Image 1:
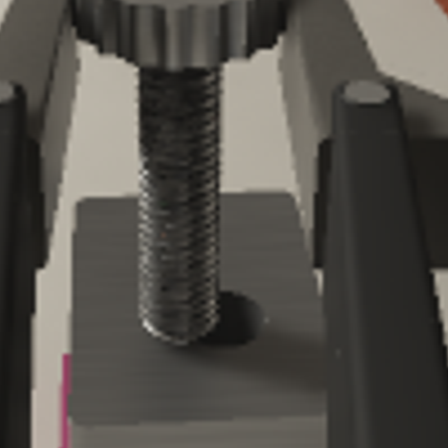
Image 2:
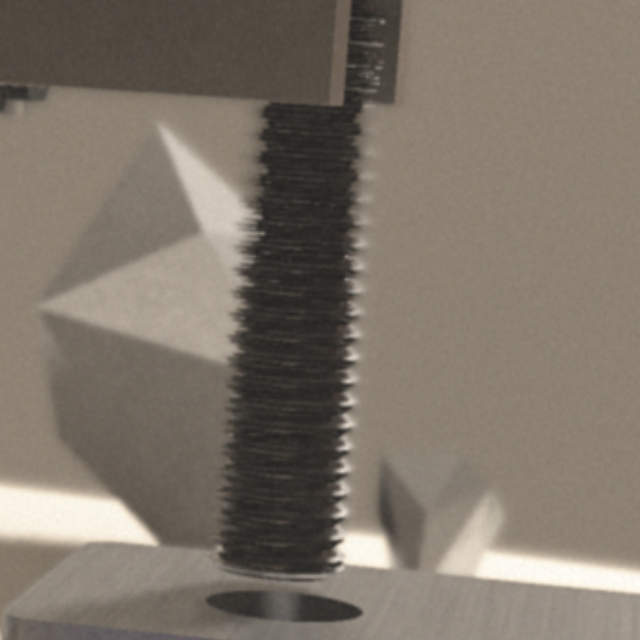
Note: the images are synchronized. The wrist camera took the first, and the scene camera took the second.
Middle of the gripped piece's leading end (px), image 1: (179, 317)
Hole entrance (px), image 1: (222, 318)
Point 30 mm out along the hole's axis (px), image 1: (226, 154)
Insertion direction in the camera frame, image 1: [0.00, 0.89, 0.46]
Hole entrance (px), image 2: (284, 606)
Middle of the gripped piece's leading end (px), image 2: (277, 569)
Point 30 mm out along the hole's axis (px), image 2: (311, 248)
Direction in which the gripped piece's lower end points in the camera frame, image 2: [-0.06, 0.99, 0.13]
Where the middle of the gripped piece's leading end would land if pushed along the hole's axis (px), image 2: (275, 590)
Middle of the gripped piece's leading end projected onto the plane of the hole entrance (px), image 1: (179, 327)
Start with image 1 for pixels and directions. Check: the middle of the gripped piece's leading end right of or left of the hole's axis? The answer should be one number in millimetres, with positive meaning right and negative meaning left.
-6.6
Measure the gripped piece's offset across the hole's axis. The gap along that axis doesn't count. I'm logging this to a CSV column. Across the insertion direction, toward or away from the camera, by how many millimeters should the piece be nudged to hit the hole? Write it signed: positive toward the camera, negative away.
-2.2
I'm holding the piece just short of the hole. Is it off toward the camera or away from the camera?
It's off toward the camera.
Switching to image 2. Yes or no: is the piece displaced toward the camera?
No
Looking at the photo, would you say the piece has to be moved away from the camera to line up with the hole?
No
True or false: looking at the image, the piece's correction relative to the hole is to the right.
True
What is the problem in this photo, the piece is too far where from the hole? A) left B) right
A
